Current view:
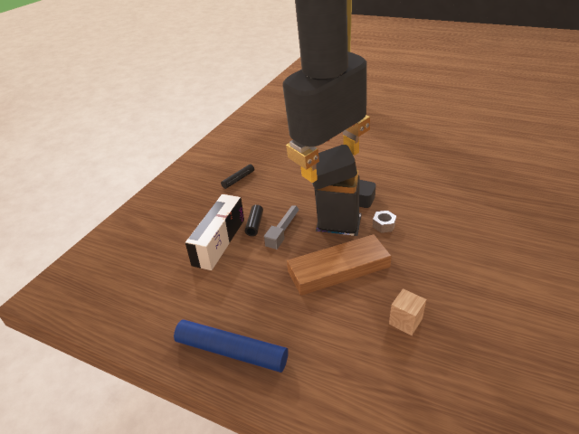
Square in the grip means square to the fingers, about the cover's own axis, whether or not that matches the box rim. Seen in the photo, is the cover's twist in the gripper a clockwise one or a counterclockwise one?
It's a clockwise twist.
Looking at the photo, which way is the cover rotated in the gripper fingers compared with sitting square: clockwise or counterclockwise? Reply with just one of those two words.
clockwise
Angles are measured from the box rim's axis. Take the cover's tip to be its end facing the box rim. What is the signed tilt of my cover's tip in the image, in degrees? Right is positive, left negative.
8°
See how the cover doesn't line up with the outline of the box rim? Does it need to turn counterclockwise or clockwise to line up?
clockwise
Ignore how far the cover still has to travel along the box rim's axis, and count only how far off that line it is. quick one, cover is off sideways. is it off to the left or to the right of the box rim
to the left
